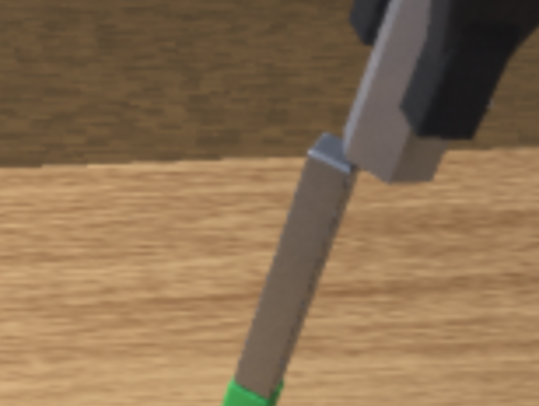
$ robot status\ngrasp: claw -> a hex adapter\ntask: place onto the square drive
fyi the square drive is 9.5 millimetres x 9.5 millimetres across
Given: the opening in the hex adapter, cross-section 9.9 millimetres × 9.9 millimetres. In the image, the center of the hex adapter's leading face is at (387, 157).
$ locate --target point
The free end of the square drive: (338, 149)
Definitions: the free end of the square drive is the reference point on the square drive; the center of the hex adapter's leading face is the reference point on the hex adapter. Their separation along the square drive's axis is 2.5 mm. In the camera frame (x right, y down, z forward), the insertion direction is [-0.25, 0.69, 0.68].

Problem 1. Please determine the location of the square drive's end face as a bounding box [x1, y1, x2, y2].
[312, 132, 363, 167]
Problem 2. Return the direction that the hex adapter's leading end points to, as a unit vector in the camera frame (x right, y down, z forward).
[-0.27, 0.71, 0.65]
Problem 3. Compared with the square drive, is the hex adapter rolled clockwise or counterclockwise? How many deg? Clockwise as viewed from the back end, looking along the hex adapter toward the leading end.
counterclockwise, 20.3 deg
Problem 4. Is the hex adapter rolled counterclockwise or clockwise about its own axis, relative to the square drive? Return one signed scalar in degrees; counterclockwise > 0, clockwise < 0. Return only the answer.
20.3
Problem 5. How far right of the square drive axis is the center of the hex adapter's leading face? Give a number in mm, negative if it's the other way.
9.3
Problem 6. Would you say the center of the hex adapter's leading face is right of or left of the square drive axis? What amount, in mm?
right, 9.3 mm
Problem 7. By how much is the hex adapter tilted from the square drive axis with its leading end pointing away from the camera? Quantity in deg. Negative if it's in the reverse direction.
-2.4
